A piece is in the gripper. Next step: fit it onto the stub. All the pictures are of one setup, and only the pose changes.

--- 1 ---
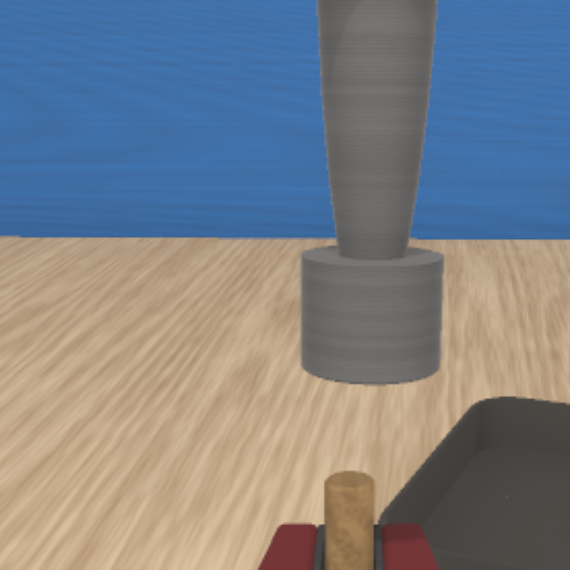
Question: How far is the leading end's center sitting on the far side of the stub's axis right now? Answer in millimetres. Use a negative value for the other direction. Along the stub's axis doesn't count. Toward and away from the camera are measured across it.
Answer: -7
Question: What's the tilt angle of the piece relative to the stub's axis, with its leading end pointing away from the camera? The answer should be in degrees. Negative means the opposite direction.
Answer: 0

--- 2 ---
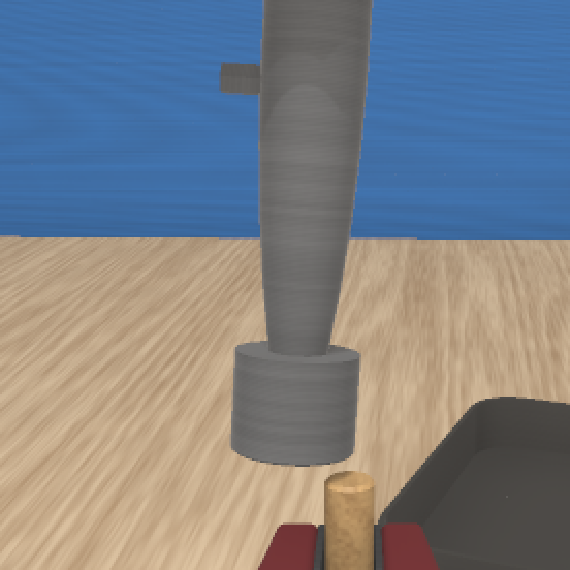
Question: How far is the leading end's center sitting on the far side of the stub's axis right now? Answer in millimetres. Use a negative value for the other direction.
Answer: +4
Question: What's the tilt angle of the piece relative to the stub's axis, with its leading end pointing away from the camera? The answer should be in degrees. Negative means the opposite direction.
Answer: -5

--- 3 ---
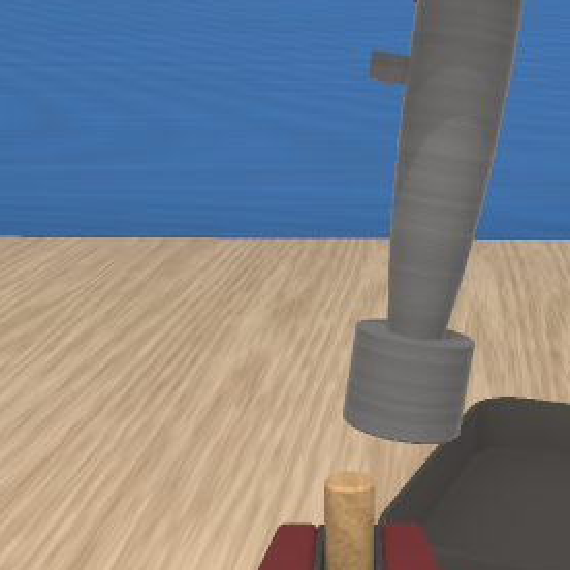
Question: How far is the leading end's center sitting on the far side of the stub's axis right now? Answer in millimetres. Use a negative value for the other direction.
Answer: +10
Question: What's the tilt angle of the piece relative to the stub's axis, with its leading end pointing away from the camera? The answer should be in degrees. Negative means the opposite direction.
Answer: -2

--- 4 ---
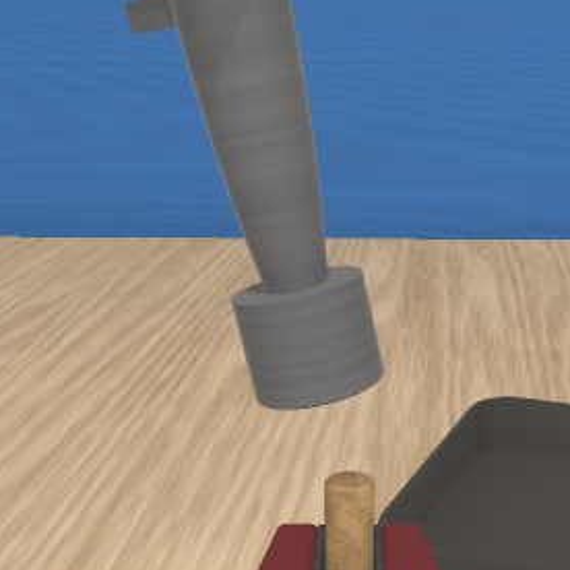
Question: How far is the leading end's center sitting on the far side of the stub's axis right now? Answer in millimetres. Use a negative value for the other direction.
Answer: -1
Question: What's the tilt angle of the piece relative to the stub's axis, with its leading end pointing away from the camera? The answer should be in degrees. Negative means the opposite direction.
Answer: +1

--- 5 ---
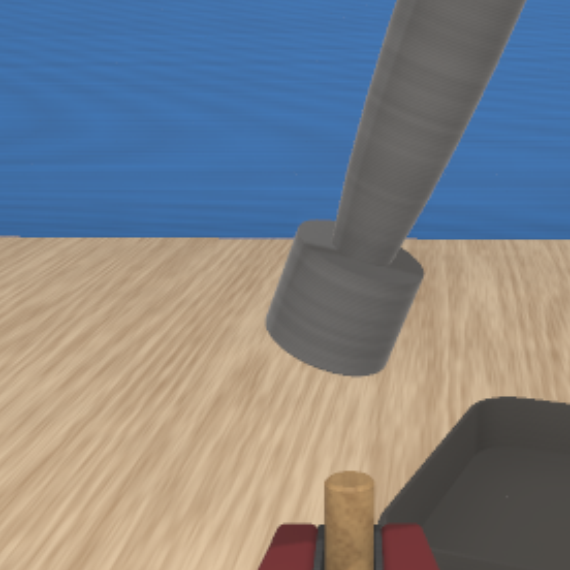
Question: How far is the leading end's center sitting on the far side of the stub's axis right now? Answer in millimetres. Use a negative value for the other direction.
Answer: +2
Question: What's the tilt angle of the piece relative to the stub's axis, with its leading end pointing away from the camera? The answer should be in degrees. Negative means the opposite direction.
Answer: +12

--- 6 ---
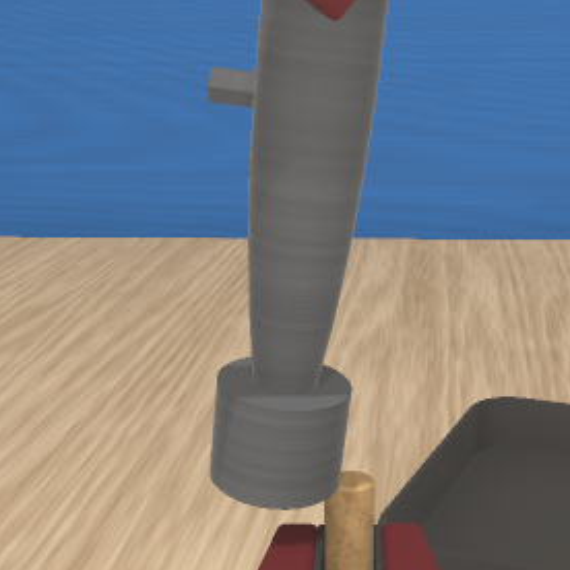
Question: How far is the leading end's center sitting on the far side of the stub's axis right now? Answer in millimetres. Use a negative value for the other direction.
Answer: -3
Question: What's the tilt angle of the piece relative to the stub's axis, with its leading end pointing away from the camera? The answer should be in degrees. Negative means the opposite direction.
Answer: +7

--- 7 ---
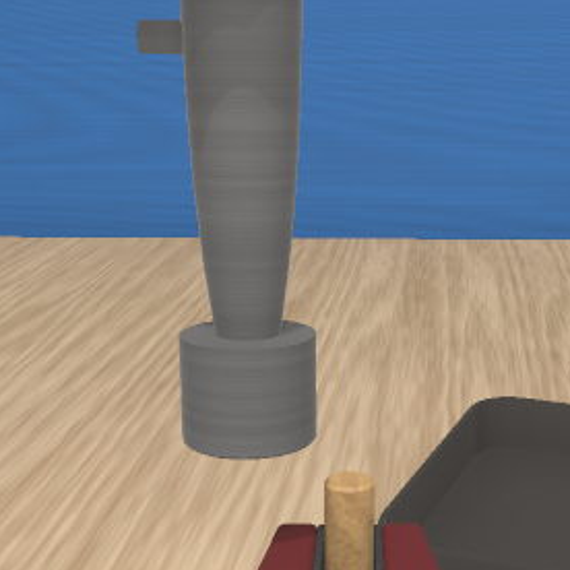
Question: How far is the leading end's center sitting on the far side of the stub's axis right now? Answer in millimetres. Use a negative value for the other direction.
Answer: -4
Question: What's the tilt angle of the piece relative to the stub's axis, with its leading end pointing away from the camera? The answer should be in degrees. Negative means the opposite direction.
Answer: 0
